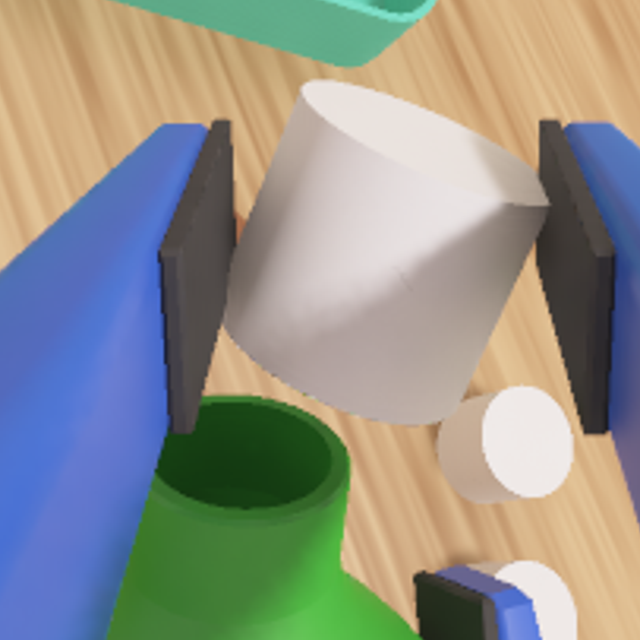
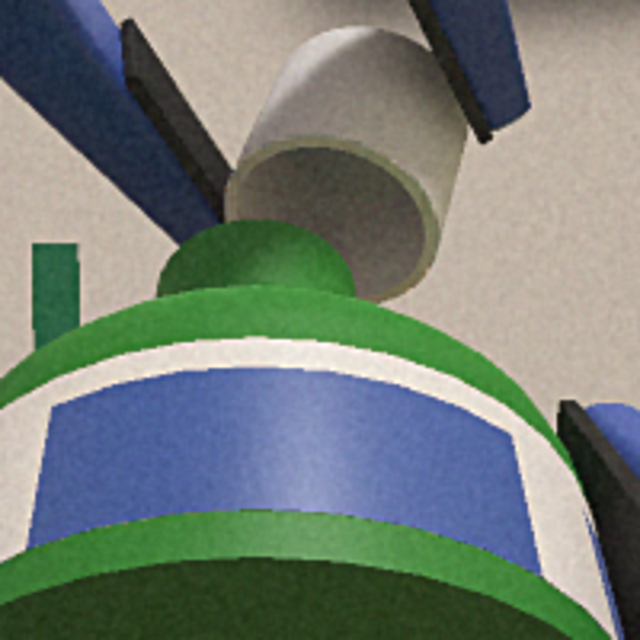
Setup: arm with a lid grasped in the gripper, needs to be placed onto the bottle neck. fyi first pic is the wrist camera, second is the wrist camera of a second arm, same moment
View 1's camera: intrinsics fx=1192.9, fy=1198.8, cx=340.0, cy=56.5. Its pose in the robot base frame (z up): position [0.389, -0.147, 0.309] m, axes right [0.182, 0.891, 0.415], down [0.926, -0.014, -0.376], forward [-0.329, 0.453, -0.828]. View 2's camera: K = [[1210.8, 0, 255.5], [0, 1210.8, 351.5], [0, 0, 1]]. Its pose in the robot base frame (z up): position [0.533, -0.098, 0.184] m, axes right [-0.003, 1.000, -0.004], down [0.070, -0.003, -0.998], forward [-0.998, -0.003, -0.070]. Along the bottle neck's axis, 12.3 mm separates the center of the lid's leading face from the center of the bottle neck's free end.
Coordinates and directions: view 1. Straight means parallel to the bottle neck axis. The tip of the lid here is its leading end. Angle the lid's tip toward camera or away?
away
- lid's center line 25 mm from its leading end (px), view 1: [428, 139]
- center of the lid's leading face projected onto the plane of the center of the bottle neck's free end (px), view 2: [333, 286]
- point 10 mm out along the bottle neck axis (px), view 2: [256, 248]
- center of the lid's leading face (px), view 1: [337, 346]
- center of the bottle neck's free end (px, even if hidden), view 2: [256, 298]
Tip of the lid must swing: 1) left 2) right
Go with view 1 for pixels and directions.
2
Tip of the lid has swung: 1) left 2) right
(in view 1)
1
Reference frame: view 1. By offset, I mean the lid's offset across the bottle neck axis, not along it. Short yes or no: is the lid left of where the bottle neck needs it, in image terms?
No
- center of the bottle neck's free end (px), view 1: [240, 451]
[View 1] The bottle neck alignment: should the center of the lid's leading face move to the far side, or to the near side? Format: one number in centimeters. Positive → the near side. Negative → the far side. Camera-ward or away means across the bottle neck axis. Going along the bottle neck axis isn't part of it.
+0.27
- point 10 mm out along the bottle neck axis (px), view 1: [248, 368]
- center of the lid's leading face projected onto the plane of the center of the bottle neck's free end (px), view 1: [325, 446]
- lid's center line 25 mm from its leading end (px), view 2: [368, 116]
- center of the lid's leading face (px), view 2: [328, 226]
